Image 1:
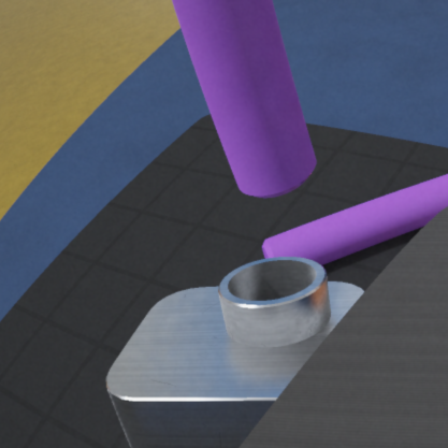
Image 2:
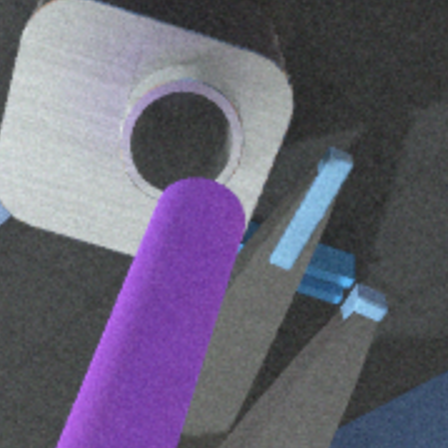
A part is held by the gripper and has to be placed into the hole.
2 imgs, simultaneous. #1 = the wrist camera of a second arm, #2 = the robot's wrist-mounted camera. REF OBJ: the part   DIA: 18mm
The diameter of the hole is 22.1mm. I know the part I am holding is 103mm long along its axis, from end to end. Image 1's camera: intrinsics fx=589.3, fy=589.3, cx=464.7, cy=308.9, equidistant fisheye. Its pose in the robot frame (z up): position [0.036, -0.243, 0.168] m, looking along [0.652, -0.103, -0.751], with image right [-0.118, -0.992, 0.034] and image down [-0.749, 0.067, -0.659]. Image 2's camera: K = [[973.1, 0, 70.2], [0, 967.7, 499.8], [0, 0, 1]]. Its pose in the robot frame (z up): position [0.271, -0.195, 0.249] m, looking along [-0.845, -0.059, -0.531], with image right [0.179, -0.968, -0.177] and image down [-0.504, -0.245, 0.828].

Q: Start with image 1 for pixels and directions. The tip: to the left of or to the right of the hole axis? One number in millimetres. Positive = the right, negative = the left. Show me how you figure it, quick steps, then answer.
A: Tip at x=279, y=178, hole at x=271, y=279
Gap along the axis ≈ 25.9 mm
Pushed straight in, it lands at x=292, y=284
Its miss has a component of 19.8 px to the right
Scale that way ≈ 4.12 px/mm
Offset = 19.8 / 4.12 = 4.8 mm
=> 4.8

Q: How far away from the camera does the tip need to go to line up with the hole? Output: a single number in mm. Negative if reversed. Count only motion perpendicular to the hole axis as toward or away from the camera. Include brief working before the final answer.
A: Image 1: tip at x=279, y=178, hole at x=271, y=279
Image 2: tip at x=202, y=212, hole at x=180, y=144
Let g be the gap along the axis, d the offset away from image 1's camera, and s the offset to the right in image 1
s ≈ 4.8 mm
In image 1 it looks 21.4 mm out along the axis: 0.91 g + 0.42 d - 0.01 s = 21.4
In image 2 it looks 12.7 mm out along the axis: 0.31 g - 0.95 d + 0.06 s = 12.7
Solving: g = 25.7 mm, d = -4.7 mm
=> 4.7

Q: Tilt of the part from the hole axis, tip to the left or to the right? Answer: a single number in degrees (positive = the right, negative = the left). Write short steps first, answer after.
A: Tip at x=279, y=178
30 mm back along its center line: x=238, y=54
If it were straight, that would be at x=267, y=42
The difference has a component of 29.3 px to the left
At about 4.96 px/mm, that's 29.3 / 4.96 = 5.9 mm
Its tail end leans asin(5.9 / 30) = 11° that way, so its tip points to the right
=> 11

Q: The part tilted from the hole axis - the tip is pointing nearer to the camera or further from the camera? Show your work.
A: If it were straight, the part would be seen about 74° from end-on
It's seen about 61° from end-on
Its tail end leans 74 - 61 = 13° nearer to the camera, so its tip points further from the camera
=> further
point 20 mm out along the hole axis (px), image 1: x=260, y=200
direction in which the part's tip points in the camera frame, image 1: [0.10, 0.69, 0.72]
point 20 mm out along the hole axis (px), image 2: x=180, y=177
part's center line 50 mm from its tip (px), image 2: x=139, y=385
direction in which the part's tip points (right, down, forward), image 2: [0.29, -0.76, 0.58]
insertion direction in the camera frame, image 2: [0.10, -0.62, 0.78]
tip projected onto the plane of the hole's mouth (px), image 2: x=201, y=166

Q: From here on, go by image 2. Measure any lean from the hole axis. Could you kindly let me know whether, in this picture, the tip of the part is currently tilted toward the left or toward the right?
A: The tip is tilted toward the right.

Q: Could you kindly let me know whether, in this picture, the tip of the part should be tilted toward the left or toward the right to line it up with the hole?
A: The tip should be tilted toward the left.

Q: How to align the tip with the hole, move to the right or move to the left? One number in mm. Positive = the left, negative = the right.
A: 4.4

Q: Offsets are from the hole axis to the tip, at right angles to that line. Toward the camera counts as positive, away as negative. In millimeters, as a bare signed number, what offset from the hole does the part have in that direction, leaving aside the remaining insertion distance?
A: -5.0

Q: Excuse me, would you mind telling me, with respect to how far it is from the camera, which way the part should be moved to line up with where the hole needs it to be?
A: Nearer the camera
